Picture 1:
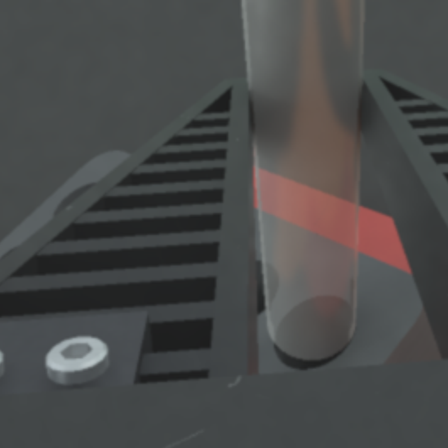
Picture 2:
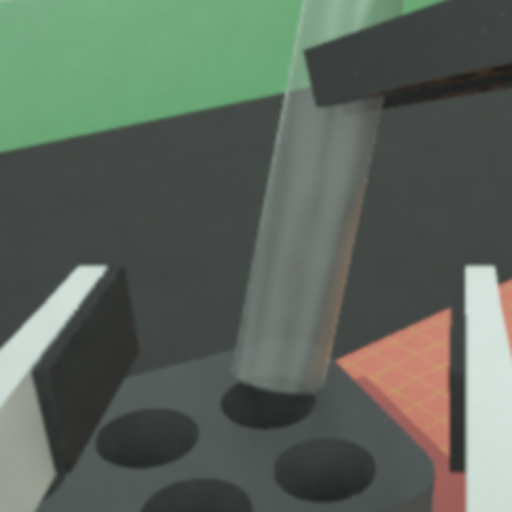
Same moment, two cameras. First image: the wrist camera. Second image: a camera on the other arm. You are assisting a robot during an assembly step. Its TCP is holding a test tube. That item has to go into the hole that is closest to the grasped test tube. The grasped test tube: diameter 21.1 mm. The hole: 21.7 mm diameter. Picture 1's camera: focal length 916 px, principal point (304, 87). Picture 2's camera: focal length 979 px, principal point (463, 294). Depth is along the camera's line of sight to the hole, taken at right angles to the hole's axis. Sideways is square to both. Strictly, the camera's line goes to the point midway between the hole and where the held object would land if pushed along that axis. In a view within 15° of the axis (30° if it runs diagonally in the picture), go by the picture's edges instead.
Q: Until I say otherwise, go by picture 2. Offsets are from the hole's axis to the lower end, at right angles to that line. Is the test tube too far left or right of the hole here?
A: right

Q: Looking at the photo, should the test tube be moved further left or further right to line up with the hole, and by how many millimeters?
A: Further left, 2.0 mm

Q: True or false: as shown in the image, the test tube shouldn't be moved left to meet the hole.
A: False

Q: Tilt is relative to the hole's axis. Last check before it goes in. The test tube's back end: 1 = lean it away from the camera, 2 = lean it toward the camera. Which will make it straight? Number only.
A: 2

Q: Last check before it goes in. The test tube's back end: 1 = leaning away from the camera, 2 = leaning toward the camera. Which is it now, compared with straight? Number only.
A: 1

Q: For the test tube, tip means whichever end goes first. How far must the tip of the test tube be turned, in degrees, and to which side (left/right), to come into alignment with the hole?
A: 12.2 degrees, right

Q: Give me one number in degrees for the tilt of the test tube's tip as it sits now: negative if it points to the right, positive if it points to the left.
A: +12.2°

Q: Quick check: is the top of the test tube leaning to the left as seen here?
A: No.
